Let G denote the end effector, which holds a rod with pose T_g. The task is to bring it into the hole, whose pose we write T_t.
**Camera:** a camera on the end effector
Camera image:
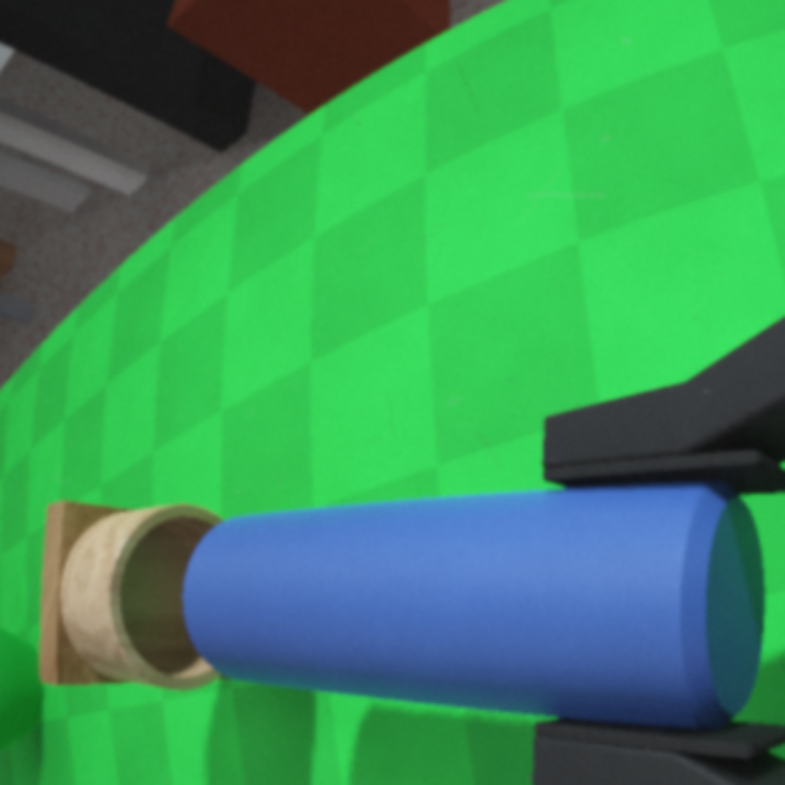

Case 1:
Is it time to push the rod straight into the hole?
Yes. It's lined up and straight, so guide it straight in.
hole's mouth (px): (187, 597)
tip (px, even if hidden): (243, 598)
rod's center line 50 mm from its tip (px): (456, 601)
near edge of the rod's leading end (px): (186, 597)
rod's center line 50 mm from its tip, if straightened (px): (455, 601)
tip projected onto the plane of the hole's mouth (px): (185, 597)
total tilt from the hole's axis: 0 degrees
